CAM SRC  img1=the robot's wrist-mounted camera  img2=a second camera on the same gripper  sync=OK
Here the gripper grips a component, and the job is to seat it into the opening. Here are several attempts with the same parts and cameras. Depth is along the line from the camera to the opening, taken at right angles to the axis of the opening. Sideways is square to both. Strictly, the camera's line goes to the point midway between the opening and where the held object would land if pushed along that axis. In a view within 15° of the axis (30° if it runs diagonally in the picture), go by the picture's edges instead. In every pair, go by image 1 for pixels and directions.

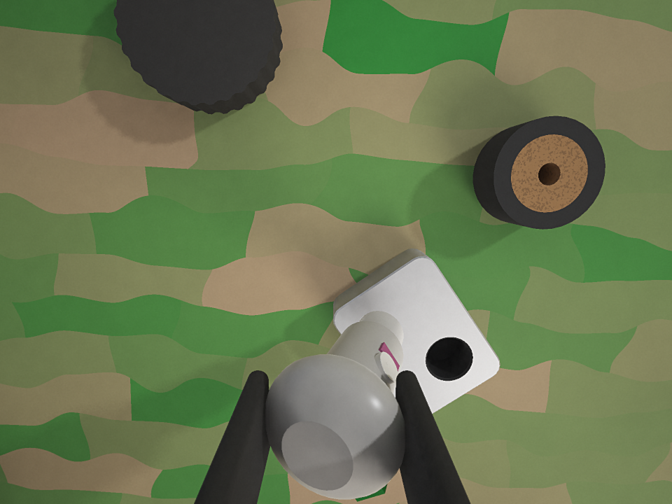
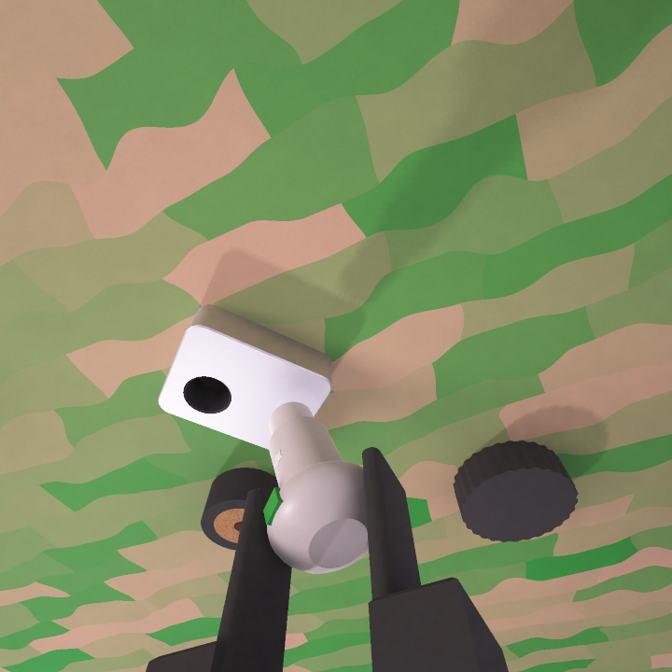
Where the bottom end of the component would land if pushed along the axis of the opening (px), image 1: (376, 318)
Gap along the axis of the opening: 10.7 mm

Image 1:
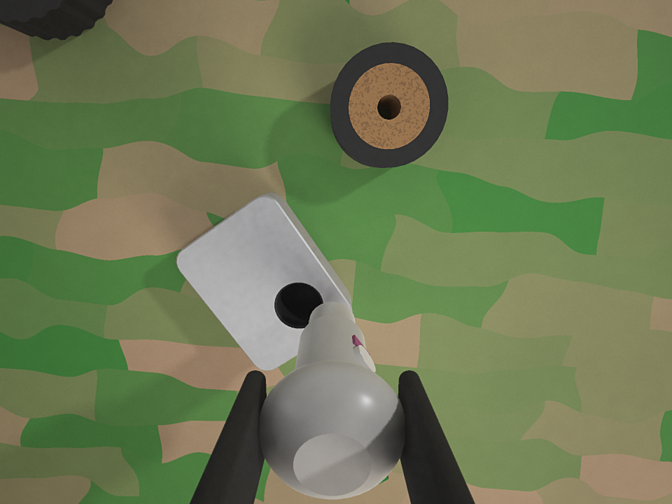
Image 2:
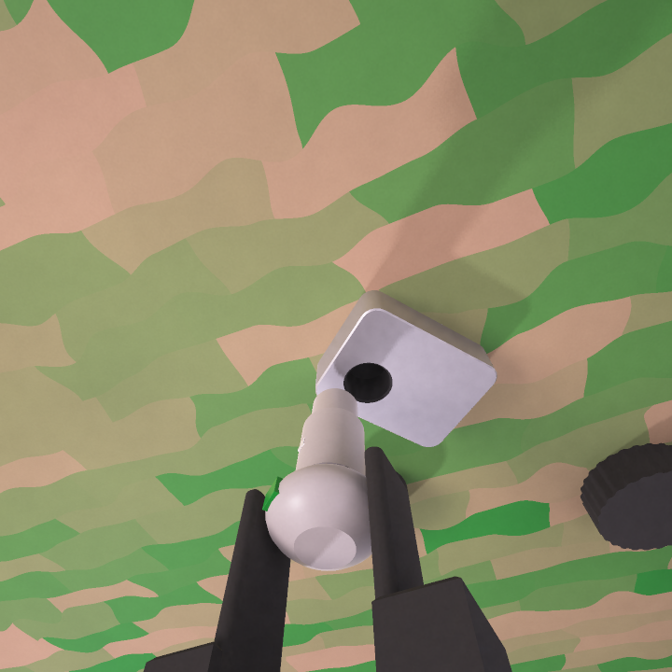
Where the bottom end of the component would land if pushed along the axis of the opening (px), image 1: (332, 311)
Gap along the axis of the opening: 8.1 mm
